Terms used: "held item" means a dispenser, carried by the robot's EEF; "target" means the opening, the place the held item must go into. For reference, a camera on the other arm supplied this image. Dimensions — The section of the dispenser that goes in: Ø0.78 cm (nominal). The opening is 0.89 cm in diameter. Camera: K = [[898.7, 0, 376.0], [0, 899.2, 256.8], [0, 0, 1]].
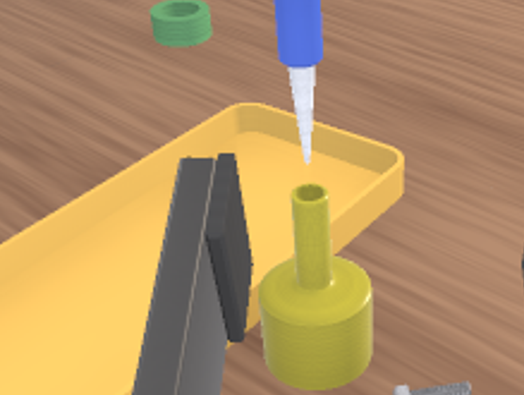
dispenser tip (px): (307, 162)
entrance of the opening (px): (309, 192)
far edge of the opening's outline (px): (309, 184)
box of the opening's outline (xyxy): [294, 184, 324, 201]
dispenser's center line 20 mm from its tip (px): (303, 100)
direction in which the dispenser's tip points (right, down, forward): [0.01, 0.82, 0.58]
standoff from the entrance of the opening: 9 mm
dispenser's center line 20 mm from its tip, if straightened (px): (304, 101)
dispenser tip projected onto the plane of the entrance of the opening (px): (308, 186)

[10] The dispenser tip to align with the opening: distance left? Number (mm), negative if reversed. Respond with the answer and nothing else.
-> 0

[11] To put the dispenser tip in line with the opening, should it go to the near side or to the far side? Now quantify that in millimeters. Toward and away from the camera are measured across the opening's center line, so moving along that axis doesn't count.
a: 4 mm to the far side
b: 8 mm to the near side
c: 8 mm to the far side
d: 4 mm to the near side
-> d

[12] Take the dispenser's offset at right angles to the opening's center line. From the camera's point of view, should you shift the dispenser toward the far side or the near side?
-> The near side

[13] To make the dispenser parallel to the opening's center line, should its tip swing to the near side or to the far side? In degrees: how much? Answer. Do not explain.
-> 2.0° to the far side

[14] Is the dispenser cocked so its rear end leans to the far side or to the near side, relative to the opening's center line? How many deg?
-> 2.0° to the far side
